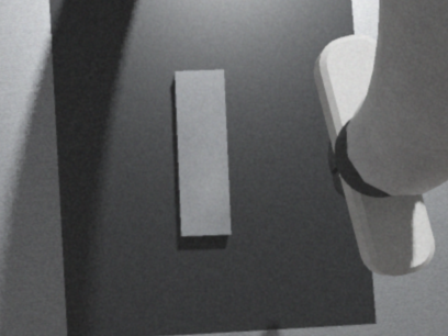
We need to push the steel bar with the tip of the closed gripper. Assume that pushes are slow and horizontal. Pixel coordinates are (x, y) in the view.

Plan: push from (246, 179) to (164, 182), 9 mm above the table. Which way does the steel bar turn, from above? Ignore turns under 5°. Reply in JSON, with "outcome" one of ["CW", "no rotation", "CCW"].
{"outcome": "CW"}
